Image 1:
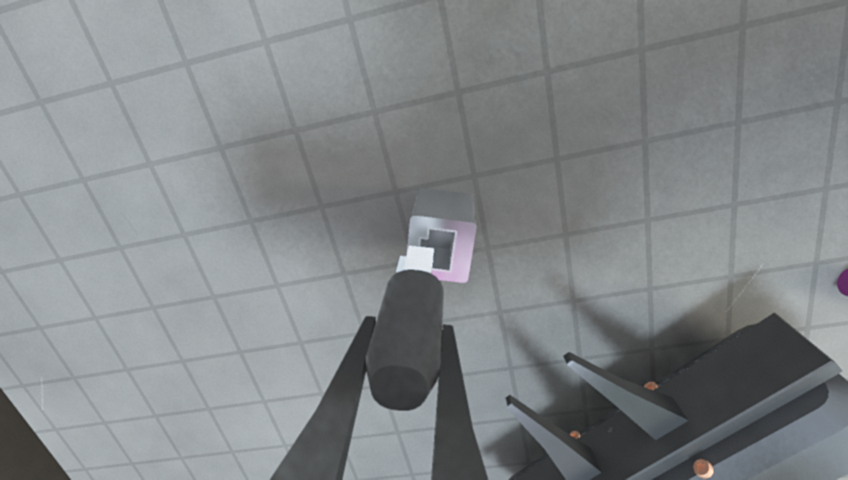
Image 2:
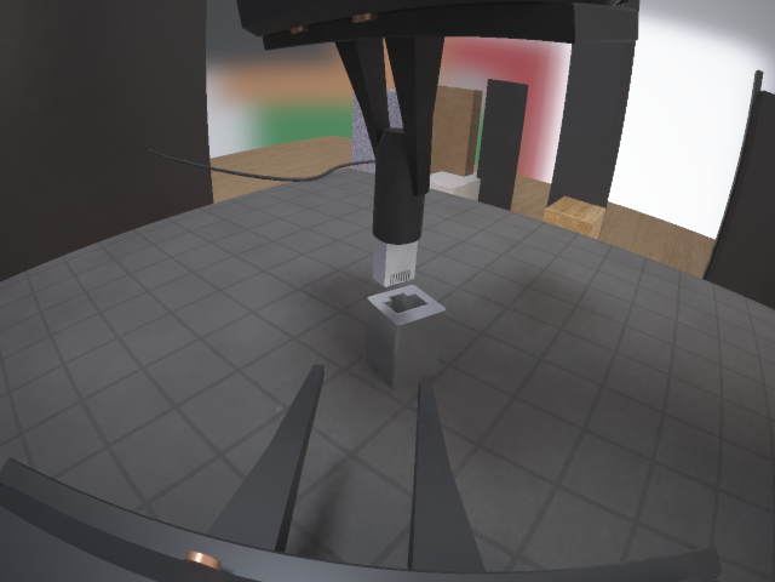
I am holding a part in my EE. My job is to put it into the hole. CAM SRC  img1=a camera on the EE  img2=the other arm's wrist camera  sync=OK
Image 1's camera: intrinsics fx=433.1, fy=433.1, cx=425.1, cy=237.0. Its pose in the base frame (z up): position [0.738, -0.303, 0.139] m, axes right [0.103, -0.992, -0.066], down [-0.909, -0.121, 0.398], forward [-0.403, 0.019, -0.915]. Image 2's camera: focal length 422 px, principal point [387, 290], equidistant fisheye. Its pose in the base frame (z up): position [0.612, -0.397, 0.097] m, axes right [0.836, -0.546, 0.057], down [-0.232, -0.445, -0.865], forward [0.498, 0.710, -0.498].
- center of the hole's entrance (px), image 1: [439, 250]
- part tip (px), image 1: [419, 265]
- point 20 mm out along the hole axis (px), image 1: [436, 284]
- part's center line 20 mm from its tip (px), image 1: [413, 305]
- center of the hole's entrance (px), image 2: [406, 303]
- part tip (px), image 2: [393, 279]
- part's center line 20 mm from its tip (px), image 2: [397, 220]
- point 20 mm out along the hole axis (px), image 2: [411, 246]
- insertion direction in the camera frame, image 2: [-0.06, 0.87, 0.50]
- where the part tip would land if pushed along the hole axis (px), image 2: [392, 298]
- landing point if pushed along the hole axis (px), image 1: [421, 254]
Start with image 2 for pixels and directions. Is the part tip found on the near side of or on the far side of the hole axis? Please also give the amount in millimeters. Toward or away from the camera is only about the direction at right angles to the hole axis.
2.7 mm to the far side
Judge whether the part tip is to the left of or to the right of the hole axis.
left
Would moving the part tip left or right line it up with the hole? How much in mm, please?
4.7 mm right
